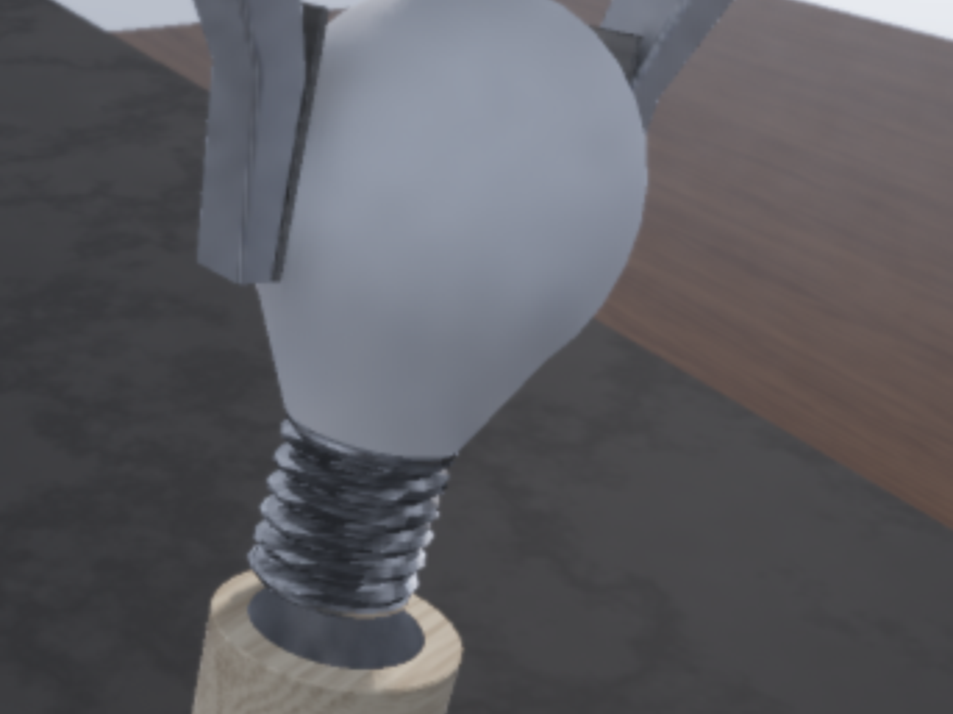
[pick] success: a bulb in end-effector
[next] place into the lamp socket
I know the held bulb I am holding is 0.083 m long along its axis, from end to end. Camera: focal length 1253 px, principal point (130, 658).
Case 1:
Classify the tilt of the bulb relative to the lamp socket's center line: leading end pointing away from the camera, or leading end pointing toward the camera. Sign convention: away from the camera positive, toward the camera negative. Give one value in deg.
-1
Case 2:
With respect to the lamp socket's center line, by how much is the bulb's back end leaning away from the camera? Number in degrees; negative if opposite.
1
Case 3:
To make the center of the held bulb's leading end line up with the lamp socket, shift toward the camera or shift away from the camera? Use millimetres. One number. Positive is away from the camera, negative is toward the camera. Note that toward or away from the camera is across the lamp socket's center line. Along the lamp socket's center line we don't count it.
-4.3
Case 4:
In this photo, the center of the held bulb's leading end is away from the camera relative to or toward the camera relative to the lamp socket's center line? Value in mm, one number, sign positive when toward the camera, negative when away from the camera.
-4.3
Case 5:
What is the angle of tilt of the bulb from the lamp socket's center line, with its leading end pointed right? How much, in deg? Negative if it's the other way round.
-3
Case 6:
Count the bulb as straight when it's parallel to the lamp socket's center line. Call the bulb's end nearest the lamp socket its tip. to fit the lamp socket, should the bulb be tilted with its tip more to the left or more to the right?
right
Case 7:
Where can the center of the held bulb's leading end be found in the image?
(328, 581)
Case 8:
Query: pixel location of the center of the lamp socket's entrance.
(336, 622)
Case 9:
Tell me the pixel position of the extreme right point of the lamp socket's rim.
(425, 641)
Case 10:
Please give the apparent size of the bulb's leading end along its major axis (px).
154
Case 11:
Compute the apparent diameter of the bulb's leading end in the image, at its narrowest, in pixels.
63
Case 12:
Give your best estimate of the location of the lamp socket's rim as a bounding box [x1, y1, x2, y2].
[247, 580, 424, 669]
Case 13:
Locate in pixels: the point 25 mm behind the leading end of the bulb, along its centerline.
(371, 428)
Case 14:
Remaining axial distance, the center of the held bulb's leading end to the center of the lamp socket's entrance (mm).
4.4 mm
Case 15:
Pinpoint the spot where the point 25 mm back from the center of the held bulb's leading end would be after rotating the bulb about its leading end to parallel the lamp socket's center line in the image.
(362, 427)
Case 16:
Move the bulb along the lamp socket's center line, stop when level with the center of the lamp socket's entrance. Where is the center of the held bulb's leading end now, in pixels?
(323, 606)
